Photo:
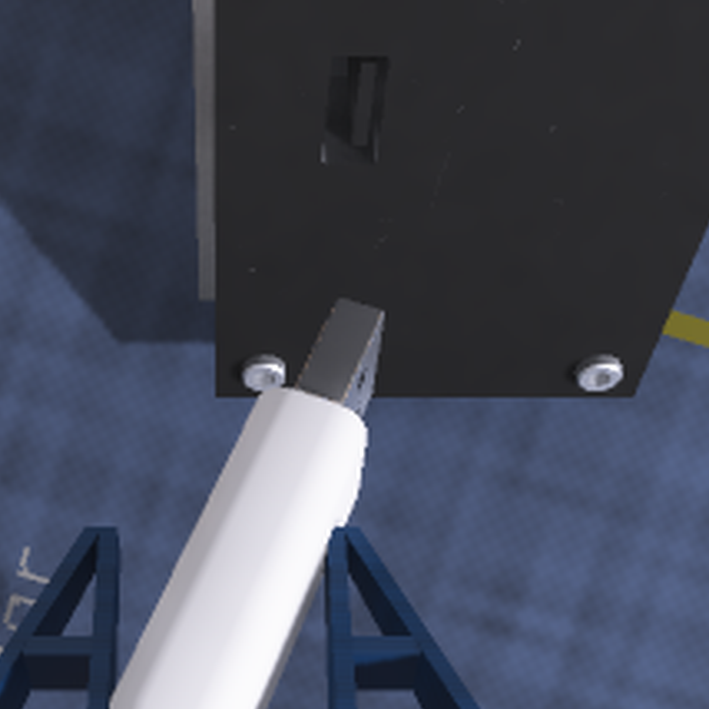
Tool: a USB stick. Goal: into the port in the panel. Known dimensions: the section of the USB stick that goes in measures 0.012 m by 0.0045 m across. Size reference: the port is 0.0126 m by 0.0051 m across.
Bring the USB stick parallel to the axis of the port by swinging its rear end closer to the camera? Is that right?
No
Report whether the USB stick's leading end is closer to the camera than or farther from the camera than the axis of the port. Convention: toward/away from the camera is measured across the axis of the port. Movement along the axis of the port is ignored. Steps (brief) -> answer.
Leading end at (355, 345), port at (354, 112)
Gap along the axis ≈ 17.1 mm
Pushed straight in, it lands at (347, 207)
Its miss has a component of 94.2 px farther from the camera
Scale that way ≈ 7.9 px/mm
Offset = 94.2 / 7.9 = 11.9 mm
So: Farther
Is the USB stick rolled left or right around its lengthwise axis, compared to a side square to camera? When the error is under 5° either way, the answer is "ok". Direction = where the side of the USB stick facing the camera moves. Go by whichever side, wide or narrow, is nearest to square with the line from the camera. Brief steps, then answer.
Across its leading end, its midline runs from (332, 338) to (379, 352)
Square to the camera, that would run from (333, 335) to (378, 355)
So it's rolled about 11° left
So: Left
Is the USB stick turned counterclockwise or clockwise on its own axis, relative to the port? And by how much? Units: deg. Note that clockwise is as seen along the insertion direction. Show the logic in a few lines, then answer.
Across its leading end, its midline runs from (332, 338) to (379, 352)
Matched to the port, that would run from (332, 338) to (379, 352)
So it's rolled about 0°
So: 0°
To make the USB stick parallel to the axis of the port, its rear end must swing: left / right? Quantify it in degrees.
Right, 22°
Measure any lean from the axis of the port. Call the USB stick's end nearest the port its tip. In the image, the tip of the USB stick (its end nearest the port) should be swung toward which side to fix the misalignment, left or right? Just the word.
left
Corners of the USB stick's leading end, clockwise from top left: (337, 294), (386, 309), (372, 393), (328, 379)
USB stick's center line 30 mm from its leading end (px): (235, 610)
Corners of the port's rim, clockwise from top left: (331, 55), (390, 55), (375, 164), (322, 164)
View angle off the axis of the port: 42°
